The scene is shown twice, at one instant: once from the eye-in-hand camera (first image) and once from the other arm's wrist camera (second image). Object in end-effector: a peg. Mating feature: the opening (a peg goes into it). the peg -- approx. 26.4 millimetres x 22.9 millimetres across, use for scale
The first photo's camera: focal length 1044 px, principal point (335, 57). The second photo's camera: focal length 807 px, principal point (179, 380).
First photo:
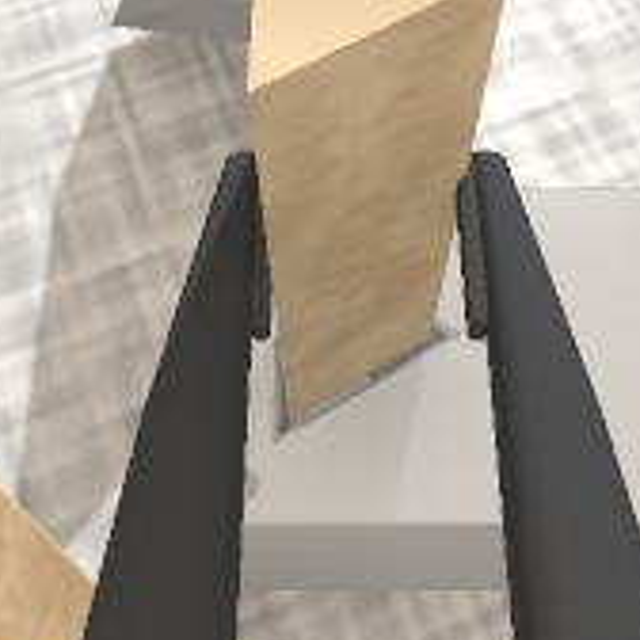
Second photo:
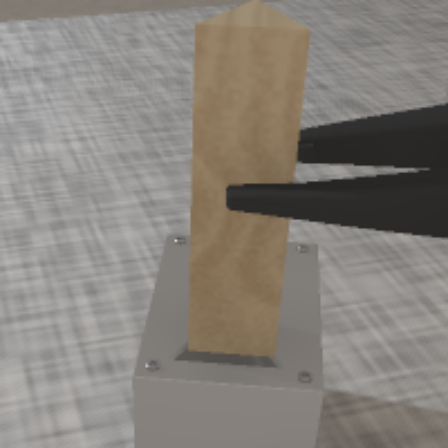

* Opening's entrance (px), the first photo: (338, 333)
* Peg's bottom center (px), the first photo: (337, 337)
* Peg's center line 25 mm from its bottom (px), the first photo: (338, 277)
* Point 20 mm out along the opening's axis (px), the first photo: (338, 286)
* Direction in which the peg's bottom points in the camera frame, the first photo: [0.00, 0.57, 0.82]
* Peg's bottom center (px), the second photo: (232, 338)
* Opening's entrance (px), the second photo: (227, 343)
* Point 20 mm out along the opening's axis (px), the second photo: (231, 289)
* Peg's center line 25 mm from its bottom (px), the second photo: (237, 270)
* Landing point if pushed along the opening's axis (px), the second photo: (232, 343)
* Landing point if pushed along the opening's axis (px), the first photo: (337, 341)
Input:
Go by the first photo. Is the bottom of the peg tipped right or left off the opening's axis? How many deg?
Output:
0.0°
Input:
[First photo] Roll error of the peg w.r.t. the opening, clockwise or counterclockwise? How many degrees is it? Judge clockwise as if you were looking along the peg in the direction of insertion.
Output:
0.0°
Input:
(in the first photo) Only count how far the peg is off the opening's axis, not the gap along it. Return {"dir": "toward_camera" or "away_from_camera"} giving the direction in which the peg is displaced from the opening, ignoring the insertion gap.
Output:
{"dir": "toward_camera"}
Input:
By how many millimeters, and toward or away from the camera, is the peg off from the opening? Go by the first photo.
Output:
1.4 mm toward the camera.
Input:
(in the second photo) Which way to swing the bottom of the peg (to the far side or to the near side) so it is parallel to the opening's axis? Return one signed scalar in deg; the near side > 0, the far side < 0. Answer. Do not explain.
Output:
0.0
